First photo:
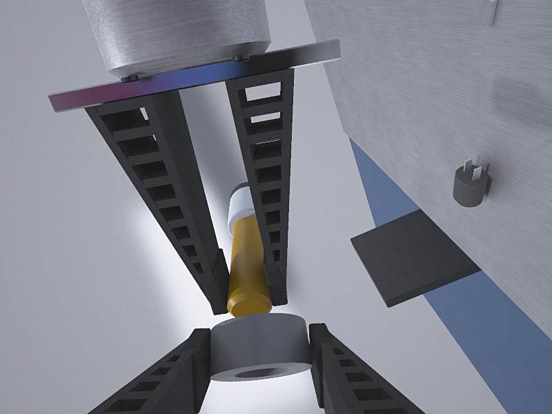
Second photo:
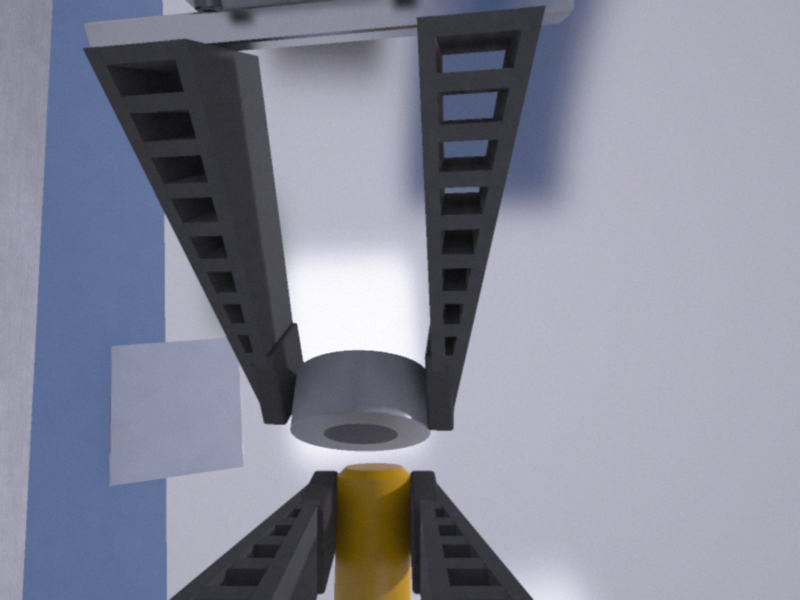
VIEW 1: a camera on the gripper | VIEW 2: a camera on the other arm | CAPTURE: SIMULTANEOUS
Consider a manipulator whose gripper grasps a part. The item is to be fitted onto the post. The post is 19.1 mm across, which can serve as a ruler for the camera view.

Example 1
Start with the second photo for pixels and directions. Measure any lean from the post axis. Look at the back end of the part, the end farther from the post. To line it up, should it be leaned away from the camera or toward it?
Toward it
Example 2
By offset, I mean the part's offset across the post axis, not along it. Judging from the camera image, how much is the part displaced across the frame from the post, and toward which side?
3.6 mm toward the left
